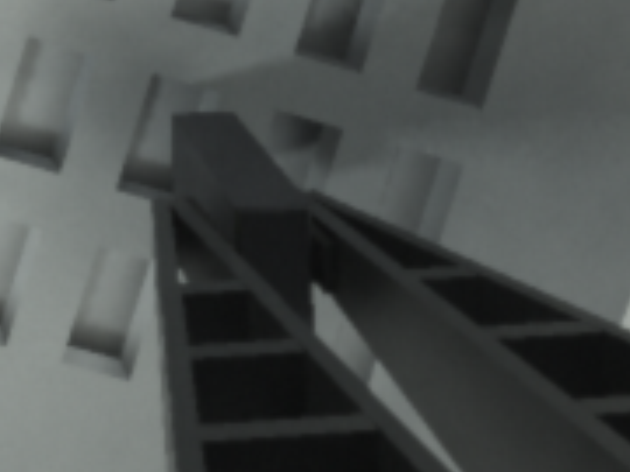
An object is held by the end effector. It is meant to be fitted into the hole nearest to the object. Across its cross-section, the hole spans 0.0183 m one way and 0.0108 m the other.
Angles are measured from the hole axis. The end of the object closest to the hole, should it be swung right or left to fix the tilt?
It should be swung left.

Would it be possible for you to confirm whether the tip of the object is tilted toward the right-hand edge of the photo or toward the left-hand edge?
It is tilted toward the right-hand edge.

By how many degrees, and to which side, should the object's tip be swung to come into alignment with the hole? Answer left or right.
4 degrees, left

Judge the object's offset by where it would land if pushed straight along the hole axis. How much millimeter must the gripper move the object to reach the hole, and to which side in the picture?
2 mm to the left

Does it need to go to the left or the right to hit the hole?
left

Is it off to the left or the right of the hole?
right

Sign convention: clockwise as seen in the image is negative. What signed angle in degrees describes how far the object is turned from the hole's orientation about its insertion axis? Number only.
19
